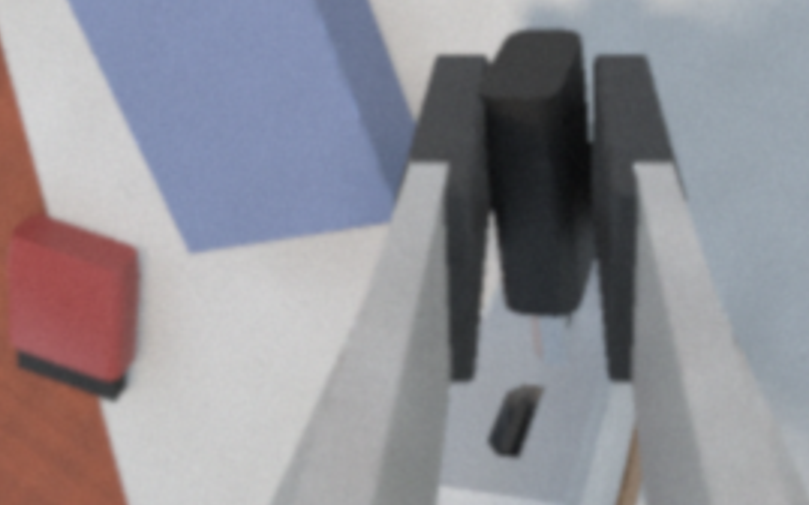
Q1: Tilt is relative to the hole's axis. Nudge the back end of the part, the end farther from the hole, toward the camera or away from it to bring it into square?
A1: Away from it
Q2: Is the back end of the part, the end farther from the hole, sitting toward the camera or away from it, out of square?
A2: Toward the camera
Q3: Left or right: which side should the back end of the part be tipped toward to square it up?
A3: Right
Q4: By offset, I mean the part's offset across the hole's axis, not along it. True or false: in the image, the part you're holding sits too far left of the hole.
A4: False
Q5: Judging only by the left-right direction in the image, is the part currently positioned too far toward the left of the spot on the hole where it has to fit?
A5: No
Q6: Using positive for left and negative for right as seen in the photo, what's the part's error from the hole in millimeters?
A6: -6.7 mm
